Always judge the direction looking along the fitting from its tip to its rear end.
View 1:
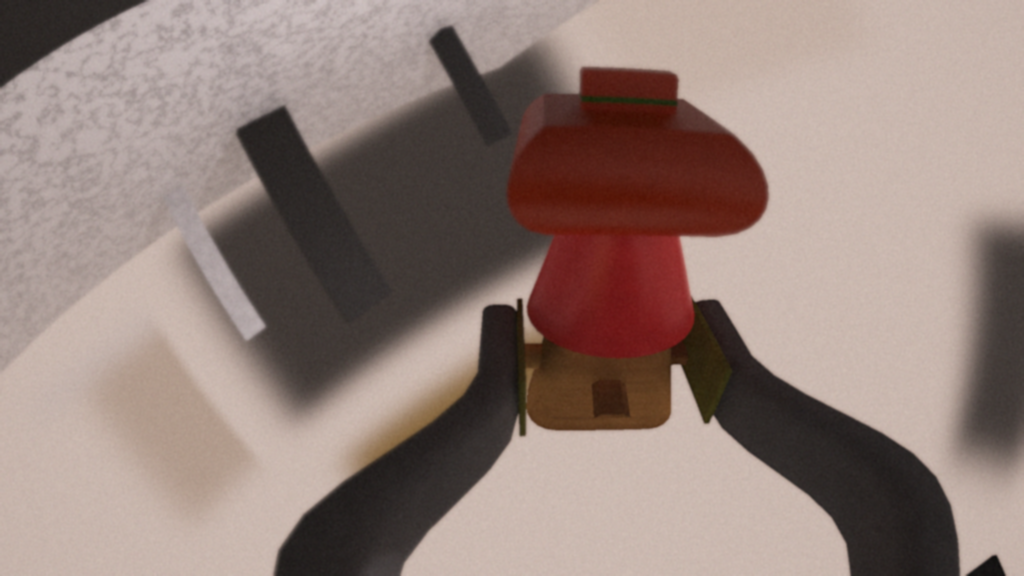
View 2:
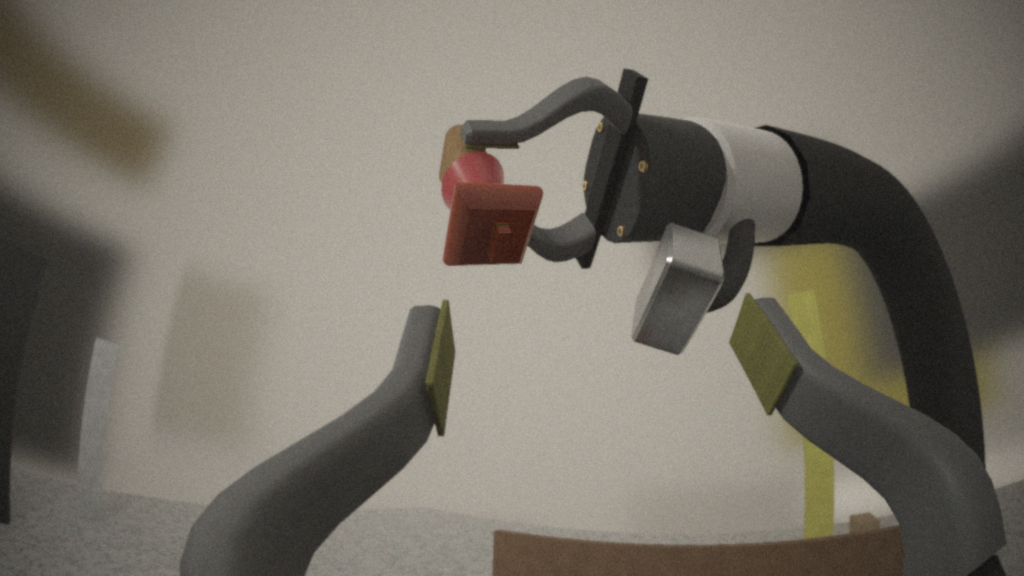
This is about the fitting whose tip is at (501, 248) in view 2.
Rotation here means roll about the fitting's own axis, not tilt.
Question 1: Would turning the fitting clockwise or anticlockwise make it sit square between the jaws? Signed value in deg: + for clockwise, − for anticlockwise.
-4
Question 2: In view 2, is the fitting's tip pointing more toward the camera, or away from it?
Toward
